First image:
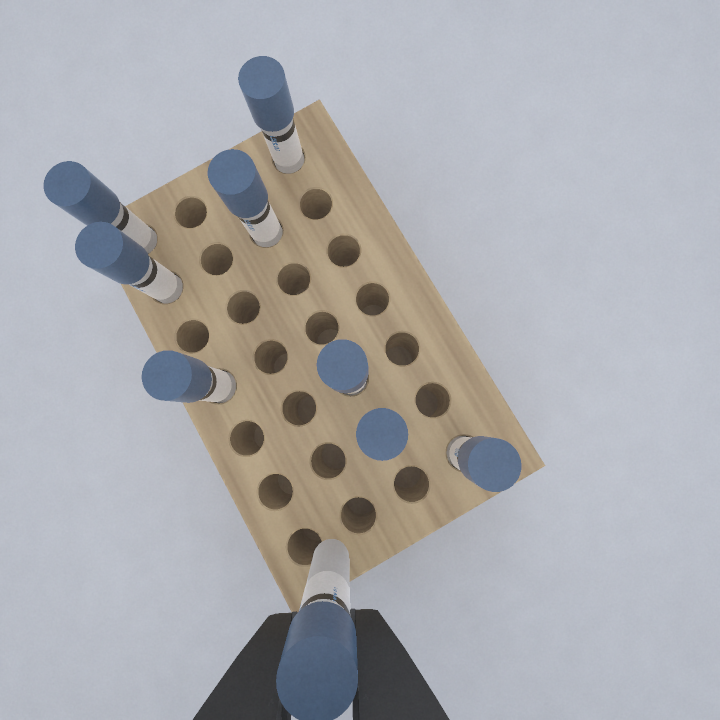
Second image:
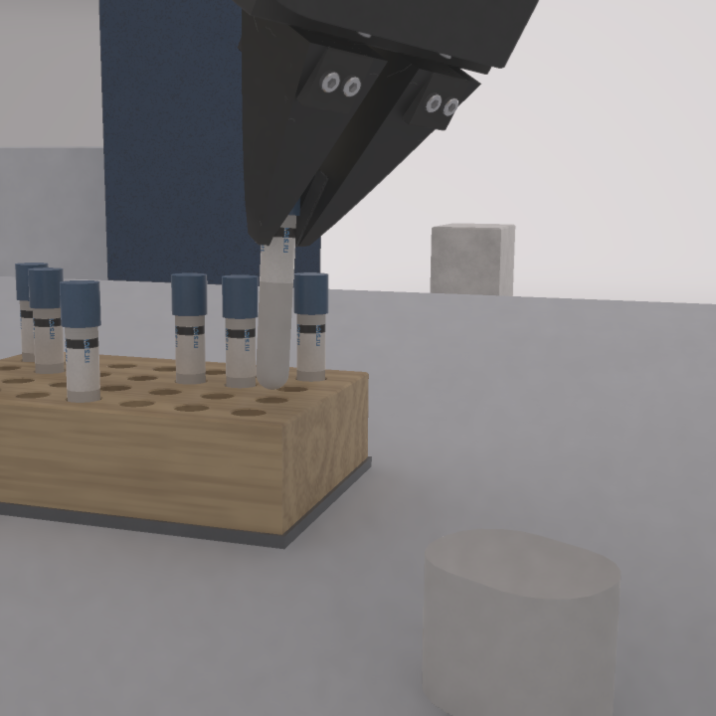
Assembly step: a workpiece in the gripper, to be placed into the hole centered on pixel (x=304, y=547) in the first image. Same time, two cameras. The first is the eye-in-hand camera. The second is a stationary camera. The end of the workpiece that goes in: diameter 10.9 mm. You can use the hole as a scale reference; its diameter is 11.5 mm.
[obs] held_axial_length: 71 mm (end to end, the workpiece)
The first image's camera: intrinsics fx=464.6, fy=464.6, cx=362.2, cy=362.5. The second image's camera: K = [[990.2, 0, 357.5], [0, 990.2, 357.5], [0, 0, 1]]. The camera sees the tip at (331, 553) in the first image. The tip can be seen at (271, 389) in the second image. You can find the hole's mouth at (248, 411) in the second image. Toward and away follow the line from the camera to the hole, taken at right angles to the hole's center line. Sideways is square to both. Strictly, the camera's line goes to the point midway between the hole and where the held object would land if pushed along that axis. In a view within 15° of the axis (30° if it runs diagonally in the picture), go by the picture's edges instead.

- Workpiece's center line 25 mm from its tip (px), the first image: (328, 580)
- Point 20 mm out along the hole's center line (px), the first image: (293, 566)
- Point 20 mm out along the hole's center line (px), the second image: (248, 350)
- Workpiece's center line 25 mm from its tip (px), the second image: (275, 313)
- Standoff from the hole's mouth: 6.3 mm
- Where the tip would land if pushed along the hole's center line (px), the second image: (271, 407)
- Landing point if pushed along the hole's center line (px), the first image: (333, 547)
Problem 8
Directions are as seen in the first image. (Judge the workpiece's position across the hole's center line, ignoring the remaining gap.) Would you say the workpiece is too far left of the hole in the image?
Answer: No
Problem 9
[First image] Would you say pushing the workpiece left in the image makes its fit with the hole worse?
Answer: No
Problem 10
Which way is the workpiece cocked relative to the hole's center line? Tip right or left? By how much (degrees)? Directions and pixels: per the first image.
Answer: 3° left
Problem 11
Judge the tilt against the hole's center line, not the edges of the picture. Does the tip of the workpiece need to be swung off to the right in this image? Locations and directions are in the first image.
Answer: Yes.
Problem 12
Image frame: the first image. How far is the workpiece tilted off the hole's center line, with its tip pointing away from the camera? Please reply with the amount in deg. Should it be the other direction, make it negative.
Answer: +2
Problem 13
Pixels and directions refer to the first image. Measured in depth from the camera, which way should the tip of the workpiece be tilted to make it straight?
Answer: Toward the camera
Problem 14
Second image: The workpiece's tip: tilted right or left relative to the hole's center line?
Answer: Left
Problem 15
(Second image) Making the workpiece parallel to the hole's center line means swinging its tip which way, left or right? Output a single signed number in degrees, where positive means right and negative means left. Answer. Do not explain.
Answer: +3
